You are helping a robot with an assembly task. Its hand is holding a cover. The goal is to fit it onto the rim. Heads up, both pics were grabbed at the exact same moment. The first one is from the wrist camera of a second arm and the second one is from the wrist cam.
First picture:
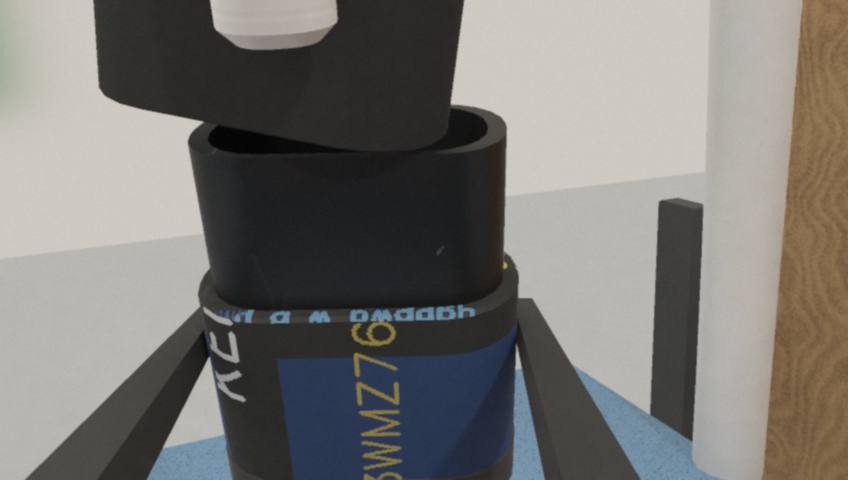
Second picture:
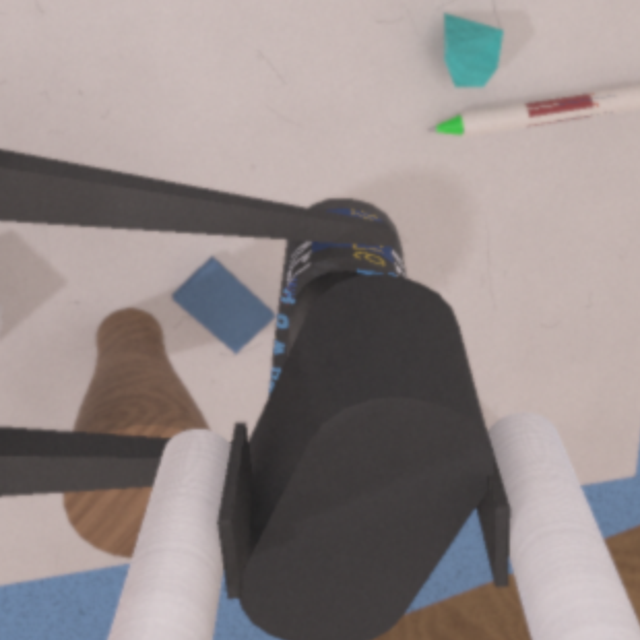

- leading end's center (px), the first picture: (275, 105)
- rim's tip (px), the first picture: (349, 128)
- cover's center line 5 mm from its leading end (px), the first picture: (276, 72)
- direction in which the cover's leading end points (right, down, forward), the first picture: [-0.12, 0.90, 0.42]
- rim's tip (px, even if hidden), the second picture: (337, 439)
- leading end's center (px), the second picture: (349, 398)
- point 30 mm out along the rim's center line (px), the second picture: (339, 539)
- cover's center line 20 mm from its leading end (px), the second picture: (355, 474)
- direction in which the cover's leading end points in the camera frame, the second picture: [-0.02, -0.56, 0.83]
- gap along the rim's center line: 3.7 mm
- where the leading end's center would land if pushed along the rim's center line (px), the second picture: (348, 388)
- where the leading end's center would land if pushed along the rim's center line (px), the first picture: (278, 129)
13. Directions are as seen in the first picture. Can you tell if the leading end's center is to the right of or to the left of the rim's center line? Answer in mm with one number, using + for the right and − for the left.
-10.5
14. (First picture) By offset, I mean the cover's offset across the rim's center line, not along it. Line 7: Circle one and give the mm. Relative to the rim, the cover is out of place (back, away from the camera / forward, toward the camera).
Back, away from the camera, 2.2 mm
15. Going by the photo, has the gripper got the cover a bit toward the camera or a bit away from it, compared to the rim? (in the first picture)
A bit away from the camera, 2.2 mm.
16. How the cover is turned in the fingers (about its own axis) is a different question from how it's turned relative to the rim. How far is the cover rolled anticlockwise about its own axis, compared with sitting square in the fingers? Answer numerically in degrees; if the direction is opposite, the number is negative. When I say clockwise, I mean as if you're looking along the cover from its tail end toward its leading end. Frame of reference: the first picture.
-26
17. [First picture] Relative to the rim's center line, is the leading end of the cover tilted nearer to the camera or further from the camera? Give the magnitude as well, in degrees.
1° nearer
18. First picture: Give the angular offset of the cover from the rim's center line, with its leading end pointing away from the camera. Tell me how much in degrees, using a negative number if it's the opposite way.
-1
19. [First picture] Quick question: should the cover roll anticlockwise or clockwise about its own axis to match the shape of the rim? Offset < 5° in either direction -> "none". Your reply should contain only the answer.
anticlockwise
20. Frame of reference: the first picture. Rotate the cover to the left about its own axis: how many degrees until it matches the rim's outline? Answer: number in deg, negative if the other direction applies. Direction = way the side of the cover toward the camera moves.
-14
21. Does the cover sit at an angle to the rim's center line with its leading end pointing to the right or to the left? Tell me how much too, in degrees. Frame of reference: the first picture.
8° left
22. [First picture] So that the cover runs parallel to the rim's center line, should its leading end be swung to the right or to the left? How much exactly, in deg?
8° right
